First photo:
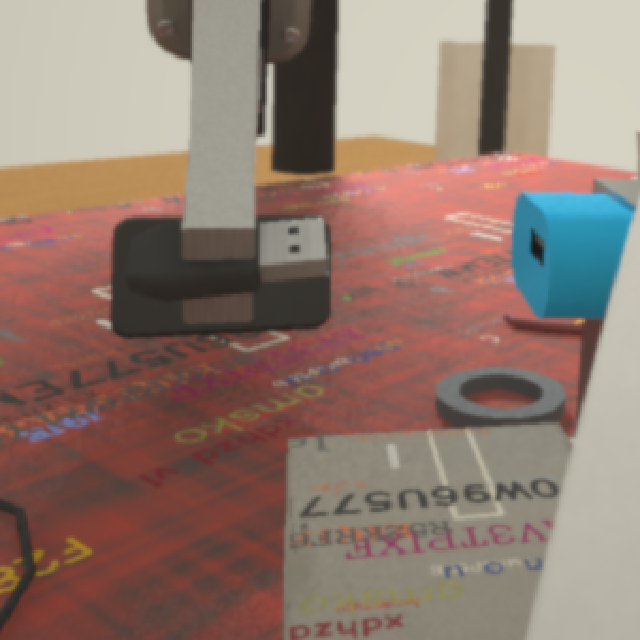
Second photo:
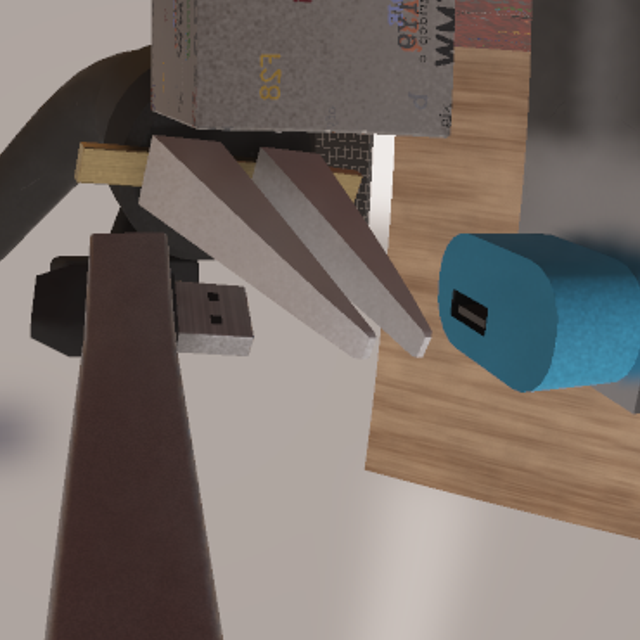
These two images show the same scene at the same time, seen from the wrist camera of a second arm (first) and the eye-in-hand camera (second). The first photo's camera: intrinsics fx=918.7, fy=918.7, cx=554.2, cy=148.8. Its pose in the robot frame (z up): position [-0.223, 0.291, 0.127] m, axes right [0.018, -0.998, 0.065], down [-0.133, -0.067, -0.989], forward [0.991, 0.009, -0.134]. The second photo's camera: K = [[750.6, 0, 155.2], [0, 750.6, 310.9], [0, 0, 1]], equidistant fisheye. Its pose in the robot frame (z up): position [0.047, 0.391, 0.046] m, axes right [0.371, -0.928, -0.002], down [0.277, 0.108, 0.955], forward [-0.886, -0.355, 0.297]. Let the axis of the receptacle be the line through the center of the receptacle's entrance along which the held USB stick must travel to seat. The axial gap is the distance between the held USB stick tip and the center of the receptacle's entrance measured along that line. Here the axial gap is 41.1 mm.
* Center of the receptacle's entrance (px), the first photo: (537, 247)
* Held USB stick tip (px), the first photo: (325, 246)
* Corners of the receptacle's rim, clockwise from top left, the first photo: (531, 227), (545, 242), (543, 268), (530, 251)
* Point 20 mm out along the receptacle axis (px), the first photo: (437, 246)
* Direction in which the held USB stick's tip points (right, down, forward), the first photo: [0.96, -0.07, 0.26]
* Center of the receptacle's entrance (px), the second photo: (468, 311)
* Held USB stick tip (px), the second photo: (246, 320)
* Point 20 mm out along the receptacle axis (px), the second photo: (367, 316)
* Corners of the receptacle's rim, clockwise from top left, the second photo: (453, 288), (488, 308), (484, 337), (450, 315)
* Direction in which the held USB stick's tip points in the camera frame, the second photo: [0.99, 0.07, 0.11]
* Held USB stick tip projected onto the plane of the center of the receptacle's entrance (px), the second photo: (468, 311)
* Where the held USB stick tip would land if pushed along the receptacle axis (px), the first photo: (537, 247)
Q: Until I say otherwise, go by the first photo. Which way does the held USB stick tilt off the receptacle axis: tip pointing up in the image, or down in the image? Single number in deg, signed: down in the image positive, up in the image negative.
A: -6
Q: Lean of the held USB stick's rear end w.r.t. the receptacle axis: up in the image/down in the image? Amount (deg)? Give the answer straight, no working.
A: Down, 6 deg
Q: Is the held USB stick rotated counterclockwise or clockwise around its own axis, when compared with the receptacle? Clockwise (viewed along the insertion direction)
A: Clockwise
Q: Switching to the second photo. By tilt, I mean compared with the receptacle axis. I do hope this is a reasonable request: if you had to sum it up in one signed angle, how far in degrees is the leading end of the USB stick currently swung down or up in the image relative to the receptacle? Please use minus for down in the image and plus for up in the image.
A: -6°
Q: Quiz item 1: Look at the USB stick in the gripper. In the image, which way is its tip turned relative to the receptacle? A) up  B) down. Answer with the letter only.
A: B
